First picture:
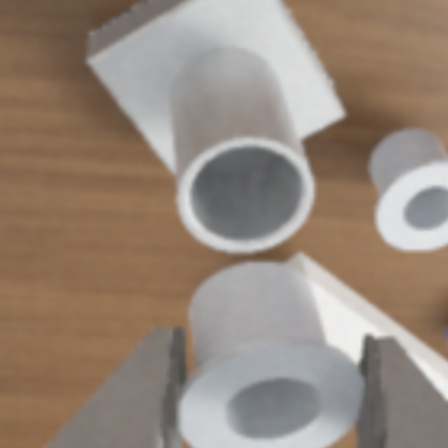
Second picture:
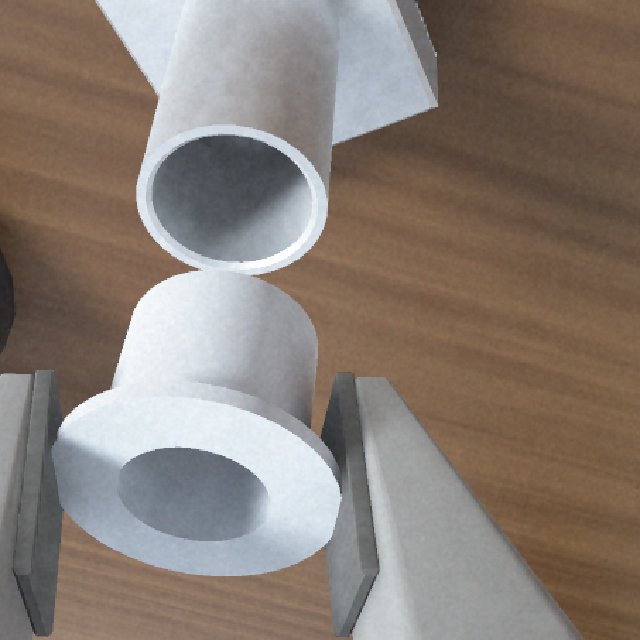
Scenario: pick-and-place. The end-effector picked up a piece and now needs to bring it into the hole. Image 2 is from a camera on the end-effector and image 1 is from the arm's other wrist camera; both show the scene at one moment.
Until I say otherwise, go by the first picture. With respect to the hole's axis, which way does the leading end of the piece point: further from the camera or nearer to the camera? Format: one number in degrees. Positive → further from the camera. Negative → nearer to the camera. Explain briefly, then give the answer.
If it were straight, the piece would be seen about 42° from end-on
It's seen about 47° from end-on
Its rear end leans 47 - 42 = 5° further from the camera, so its leading end points nearer to the camera
Final answer: -5
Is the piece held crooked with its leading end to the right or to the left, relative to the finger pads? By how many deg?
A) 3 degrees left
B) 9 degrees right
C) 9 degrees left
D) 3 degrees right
C
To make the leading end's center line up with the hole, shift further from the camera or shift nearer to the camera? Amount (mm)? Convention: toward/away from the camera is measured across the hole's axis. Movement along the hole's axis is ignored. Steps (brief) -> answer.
The first picture: leading end at [252, 308], hole at [246, 197]
The second picture: leading end at [223, 344], hole at [230, 206]
Let g be the gap along the axis, d the offset away from the first picture's camera, and s the offset to the right in the first picture
s ≈ -2.8 mm
In the first picture it looks 19.5 mm out along the axis: 0.57 g + 0.82 d + 0.01 s = 19.5
In the second picture it looks 15.9 mm out along the axis: 0.66 g - 0.73 d + 0.19 s = 15.9
Solving: g = 29.0 mm, d = 3.7 mm
Final answer: Nearer, 3.7 mm
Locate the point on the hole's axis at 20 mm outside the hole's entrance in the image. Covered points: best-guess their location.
[258, 258]
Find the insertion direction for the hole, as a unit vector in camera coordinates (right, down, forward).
[-0.14, -0.61, 0.78]
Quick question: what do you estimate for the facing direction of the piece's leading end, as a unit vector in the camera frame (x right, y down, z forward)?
[-0.16, -0.67, 0.72]
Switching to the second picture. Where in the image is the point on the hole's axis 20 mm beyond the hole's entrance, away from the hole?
[213, 310]
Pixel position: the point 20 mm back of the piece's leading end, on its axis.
[197, 476]
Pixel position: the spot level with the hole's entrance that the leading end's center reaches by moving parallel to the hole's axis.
[247, 184]
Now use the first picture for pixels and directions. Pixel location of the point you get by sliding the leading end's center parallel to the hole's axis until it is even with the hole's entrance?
[235, 214]
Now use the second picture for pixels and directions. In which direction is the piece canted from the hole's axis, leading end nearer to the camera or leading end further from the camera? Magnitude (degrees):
Further, 5 degrees
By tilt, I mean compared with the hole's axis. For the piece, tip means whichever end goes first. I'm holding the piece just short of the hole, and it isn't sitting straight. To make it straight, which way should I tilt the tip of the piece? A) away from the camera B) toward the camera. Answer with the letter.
B
